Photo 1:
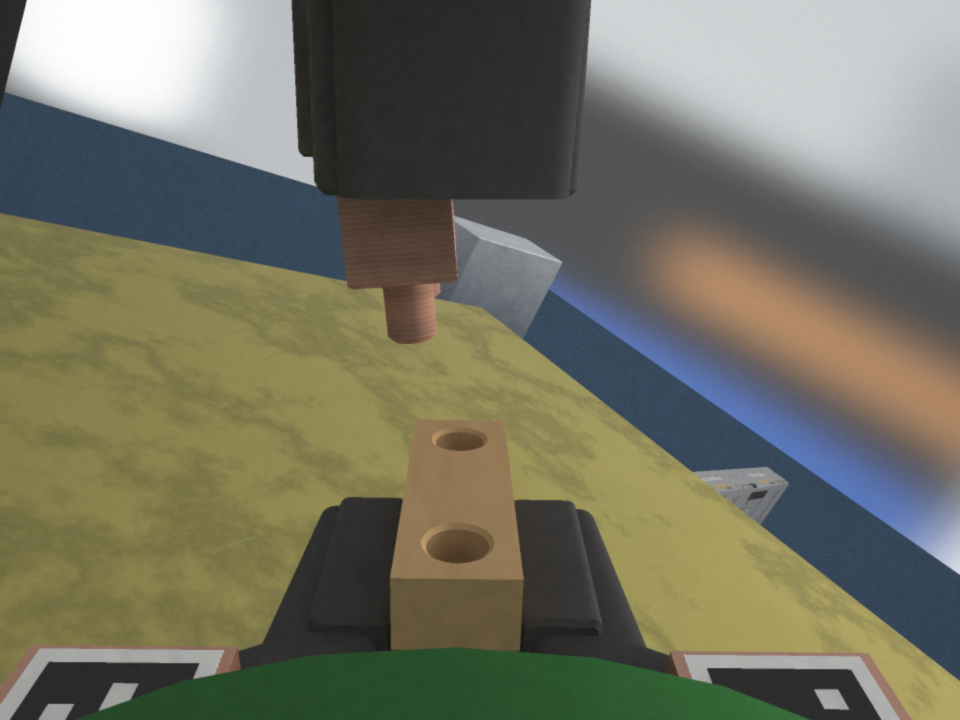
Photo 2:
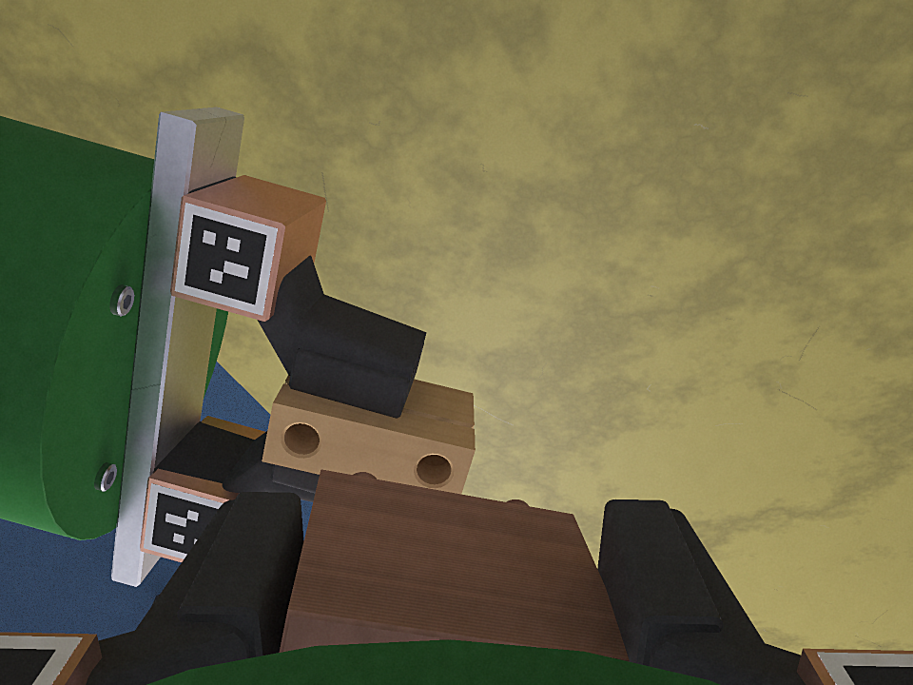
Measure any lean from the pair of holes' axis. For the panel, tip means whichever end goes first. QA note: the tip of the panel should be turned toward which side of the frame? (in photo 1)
Left
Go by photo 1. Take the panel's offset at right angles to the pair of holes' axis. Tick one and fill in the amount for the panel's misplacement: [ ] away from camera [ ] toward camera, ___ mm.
Away from camera, 12.0 mm
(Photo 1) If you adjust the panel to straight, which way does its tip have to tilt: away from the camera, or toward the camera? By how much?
Away from the camera, 3.5 degrees
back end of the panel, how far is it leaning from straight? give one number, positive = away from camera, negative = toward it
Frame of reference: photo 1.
+3.5°
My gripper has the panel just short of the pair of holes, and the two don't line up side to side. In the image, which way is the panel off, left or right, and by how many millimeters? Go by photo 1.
Left, 4.8 mm
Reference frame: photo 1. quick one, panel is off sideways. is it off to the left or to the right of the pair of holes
to the left
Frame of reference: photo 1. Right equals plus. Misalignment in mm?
-4.8 mm
